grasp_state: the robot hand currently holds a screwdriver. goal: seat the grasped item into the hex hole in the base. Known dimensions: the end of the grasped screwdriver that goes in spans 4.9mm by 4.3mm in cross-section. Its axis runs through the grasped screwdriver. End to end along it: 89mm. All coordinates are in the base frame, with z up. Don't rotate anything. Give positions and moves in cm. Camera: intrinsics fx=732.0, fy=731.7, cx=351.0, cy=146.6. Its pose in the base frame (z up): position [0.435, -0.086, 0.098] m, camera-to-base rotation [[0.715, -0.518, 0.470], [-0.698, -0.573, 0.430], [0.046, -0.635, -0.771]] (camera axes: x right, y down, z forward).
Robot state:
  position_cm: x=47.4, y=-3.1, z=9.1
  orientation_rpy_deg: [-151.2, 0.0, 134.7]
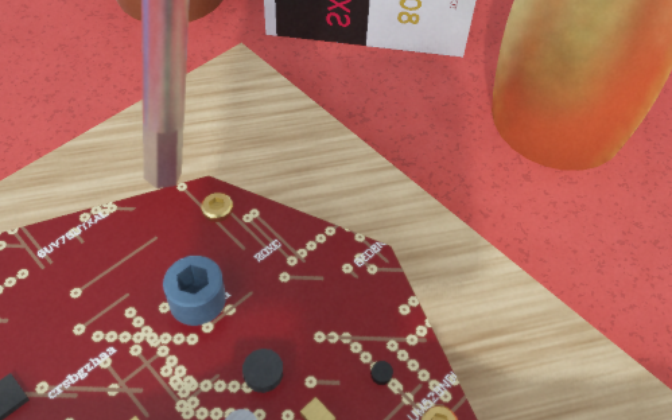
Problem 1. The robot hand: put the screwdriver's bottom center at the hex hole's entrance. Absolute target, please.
x=47.5, y=-3.0, z=6.2
